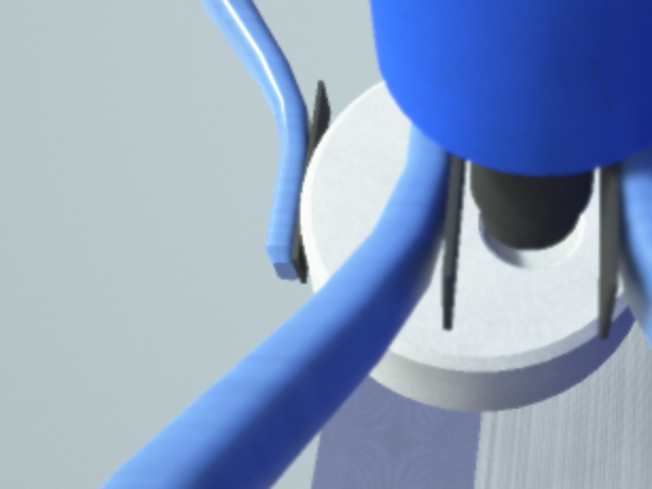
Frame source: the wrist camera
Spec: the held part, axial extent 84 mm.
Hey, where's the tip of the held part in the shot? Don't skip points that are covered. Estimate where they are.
(530, 210)
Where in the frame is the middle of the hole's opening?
(531, 221)
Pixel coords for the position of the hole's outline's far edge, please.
(535, 179)
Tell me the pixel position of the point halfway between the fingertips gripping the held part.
(540, 46)
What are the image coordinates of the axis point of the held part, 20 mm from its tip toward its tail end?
(535, 121)
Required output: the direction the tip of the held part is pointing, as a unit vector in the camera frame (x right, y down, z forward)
[-0.04, 0.60, 0.80]
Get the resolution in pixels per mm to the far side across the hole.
6.2
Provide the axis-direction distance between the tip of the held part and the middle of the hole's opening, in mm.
26
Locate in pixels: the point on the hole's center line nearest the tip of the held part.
(539, 119)
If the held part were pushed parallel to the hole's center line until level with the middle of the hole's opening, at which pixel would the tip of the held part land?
(522, 305)
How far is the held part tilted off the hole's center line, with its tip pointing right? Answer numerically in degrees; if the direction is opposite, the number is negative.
0
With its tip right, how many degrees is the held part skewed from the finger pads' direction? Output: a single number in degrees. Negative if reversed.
1
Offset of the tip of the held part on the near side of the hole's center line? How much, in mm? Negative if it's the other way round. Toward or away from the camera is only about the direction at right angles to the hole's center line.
13
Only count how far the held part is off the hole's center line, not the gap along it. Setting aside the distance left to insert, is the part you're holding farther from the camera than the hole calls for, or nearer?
Nearer
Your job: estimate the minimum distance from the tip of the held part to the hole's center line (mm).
13
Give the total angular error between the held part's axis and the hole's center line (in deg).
1
